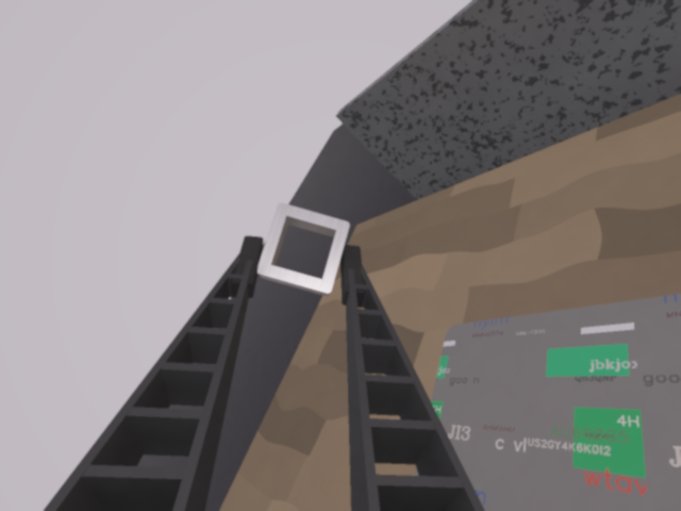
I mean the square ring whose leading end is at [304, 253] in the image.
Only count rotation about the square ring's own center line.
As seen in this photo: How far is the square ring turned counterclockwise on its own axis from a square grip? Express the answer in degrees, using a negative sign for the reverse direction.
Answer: -11
